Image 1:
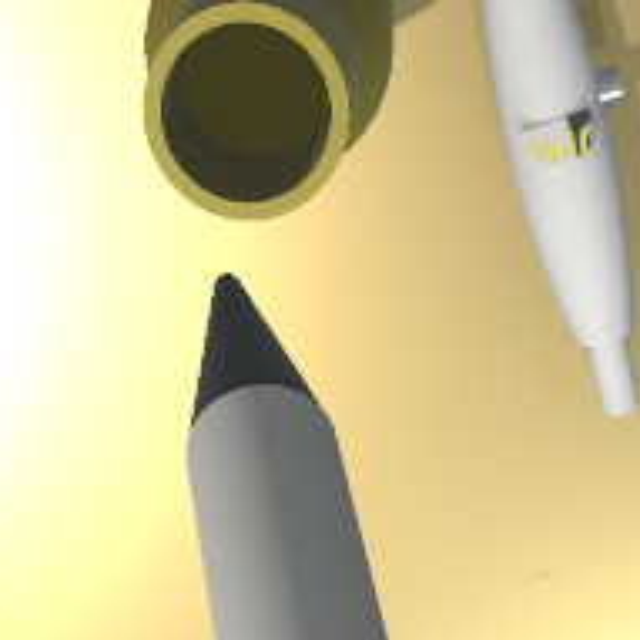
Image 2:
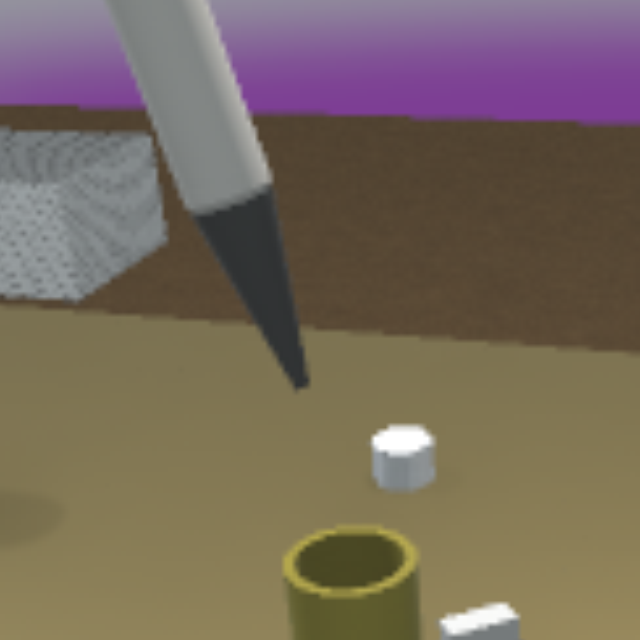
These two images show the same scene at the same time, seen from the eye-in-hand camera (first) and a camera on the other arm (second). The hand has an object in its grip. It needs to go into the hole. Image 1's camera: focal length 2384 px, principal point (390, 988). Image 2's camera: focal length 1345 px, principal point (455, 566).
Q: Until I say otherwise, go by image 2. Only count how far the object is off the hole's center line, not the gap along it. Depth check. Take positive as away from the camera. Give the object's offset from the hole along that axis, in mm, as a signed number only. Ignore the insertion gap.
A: +9.6
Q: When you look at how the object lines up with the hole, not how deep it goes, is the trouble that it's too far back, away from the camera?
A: Yes
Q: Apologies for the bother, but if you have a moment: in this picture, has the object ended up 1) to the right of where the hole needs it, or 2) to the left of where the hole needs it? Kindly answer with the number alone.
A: 2
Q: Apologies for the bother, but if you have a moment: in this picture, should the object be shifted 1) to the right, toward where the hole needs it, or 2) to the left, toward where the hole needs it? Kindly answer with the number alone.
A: 1
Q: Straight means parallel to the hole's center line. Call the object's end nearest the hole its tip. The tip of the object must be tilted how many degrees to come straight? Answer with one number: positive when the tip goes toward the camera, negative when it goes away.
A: -10°
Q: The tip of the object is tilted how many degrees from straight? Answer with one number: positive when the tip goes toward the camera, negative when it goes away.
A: +10°
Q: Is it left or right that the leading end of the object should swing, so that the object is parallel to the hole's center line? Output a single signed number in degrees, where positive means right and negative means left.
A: -15
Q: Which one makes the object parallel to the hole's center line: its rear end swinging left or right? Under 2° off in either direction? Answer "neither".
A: right
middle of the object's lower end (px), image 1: (227, 285)
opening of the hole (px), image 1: (246, 113)
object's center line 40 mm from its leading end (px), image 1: (282, 550)
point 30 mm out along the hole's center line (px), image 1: (225, 171)
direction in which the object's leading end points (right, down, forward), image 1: [-0.15, -0.68, 0.71]
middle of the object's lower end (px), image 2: (302, 386)
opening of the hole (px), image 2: (350, 559)
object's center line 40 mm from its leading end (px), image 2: (190, 90)
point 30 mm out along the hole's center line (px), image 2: (331, 358)
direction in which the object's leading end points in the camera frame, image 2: [0.31, 0.87, 0.38]
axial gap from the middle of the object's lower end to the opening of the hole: 22.4 mm
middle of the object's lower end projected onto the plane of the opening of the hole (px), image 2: (317, 528)
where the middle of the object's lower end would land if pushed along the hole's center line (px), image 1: (241, 233)
